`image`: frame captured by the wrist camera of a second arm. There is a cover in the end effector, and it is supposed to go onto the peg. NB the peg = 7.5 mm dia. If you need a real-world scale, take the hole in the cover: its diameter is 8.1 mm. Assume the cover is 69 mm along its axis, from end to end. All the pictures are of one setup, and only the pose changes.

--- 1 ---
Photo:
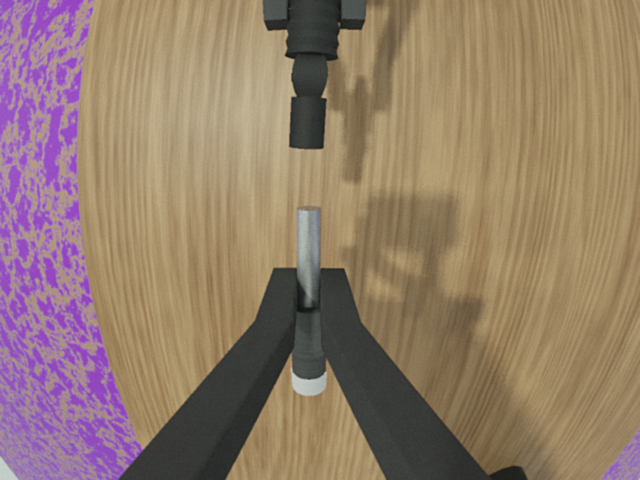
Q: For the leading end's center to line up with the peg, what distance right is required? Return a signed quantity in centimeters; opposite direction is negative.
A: 0.11
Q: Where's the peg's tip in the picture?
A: [309, 208]
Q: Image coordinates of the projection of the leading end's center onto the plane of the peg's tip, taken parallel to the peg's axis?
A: [305, 194]
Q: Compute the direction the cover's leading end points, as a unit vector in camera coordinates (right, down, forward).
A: [-0.06, 0.92, 0.38]

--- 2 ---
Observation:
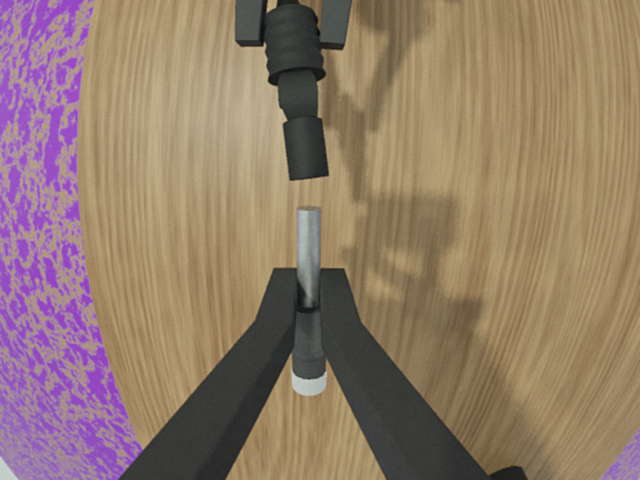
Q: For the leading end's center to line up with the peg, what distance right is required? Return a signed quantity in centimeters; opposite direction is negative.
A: 0.00
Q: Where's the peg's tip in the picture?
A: [309, 208]
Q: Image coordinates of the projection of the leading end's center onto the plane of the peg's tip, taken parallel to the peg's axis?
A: [309, 203]
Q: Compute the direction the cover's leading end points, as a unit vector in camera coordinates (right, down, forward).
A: [0.12, 0.98, 0.17]

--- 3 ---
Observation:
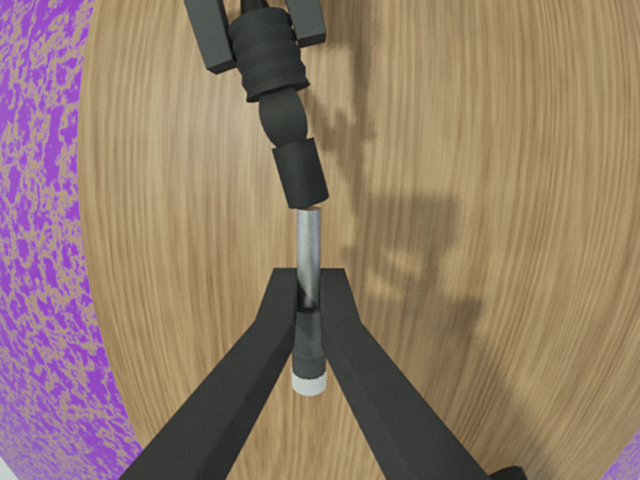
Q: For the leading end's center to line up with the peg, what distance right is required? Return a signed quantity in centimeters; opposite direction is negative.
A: 0.00
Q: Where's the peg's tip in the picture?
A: [309, 208]
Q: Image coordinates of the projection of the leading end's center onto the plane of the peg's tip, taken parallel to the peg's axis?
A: [309, 208]
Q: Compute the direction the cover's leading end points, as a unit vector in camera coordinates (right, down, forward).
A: [0.26, 0.91, 0.32]

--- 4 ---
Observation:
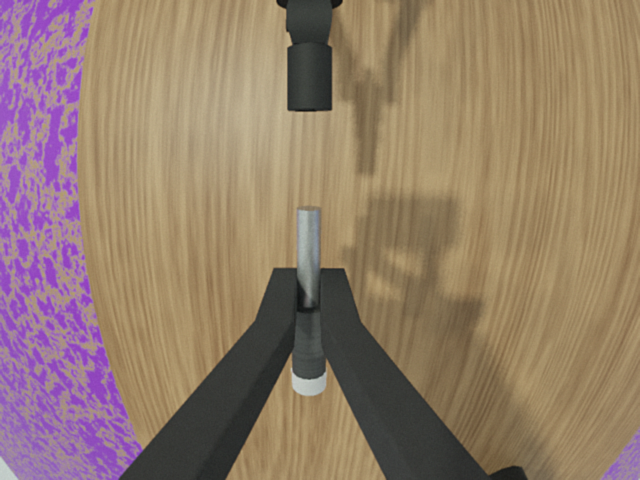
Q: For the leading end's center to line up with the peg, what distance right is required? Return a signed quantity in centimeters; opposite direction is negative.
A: 0.00
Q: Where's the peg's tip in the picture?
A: [309, 208]
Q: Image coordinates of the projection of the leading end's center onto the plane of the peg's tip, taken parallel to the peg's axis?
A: [308, 209]
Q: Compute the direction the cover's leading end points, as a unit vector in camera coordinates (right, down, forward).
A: [0.00, 0.94, 0.34]

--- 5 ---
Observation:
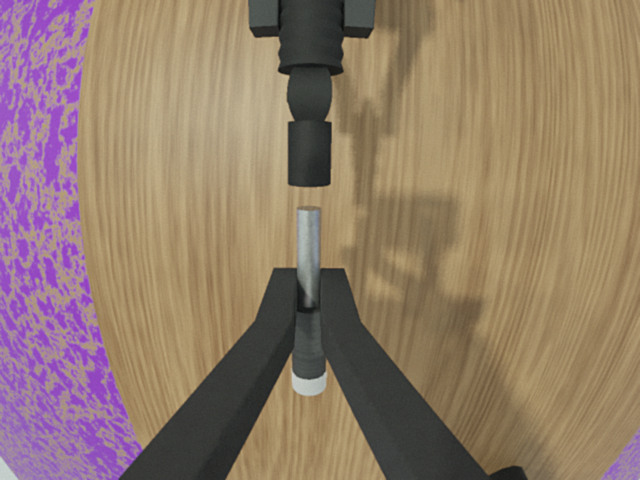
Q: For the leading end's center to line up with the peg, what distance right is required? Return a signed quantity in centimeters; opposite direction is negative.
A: 0.00
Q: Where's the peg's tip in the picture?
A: [309, 208]
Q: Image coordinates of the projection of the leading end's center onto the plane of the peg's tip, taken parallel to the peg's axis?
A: [309, 208]
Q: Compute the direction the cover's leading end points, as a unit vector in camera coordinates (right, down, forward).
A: [-0.01, 0.95, 0.31]

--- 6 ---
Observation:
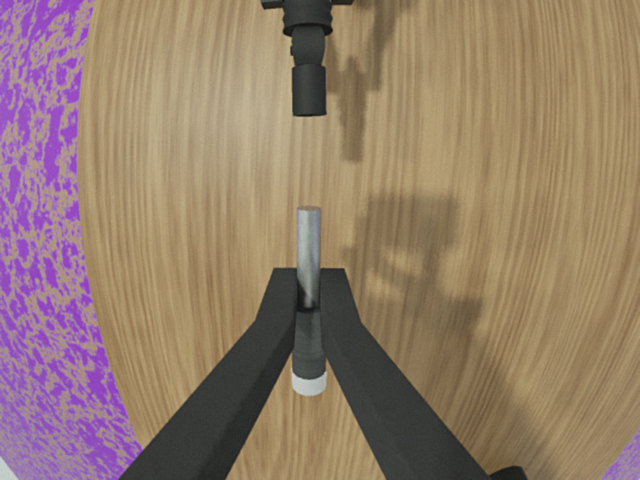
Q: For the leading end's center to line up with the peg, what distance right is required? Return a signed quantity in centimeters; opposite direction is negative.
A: 0.01
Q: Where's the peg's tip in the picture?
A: [309, 208]
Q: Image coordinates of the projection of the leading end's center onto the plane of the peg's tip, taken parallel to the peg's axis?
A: [308, 193]
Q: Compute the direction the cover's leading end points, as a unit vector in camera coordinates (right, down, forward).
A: [0.02, 0.95, 0.31]

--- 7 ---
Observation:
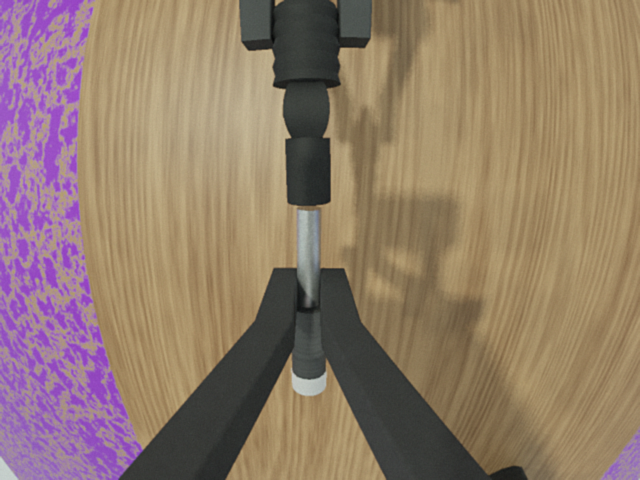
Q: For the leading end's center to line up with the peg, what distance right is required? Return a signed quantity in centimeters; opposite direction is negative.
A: 0.00
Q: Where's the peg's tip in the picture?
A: [309, 208]
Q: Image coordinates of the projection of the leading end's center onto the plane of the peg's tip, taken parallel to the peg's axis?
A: [308, 210]
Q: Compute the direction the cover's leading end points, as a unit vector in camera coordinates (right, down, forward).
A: [0.02, 0.95, 0.30]
